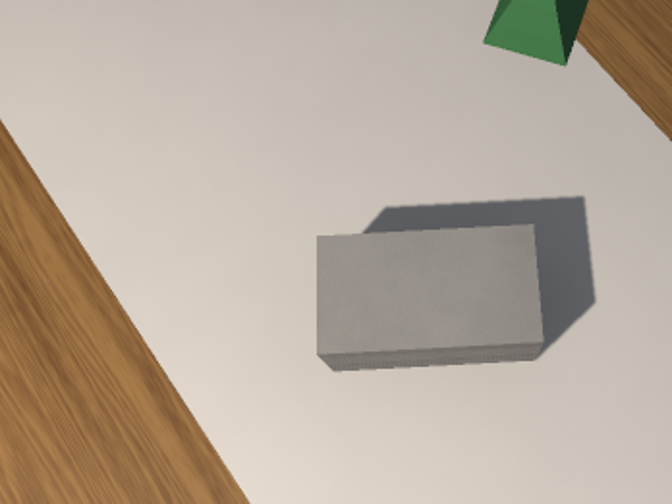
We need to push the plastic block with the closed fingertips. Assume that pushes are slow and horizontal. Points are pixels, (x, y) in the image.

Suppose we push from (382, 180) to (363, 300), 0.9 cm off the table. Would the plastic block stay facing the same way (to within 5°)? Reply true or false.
false
